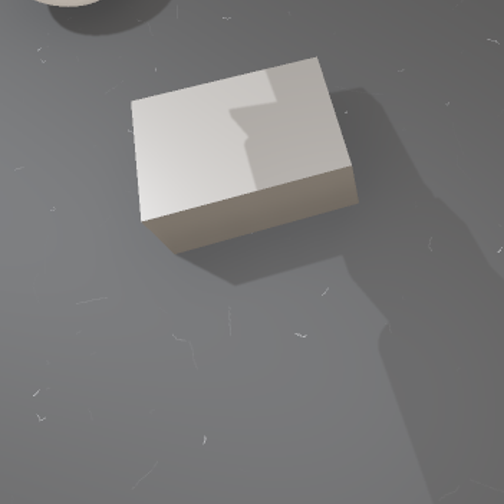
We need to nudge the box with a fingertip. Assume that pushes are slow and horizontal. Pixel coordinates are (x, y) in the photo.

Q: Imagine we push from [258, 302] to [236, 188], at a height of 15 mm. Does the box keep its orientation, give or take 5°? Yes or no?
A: No
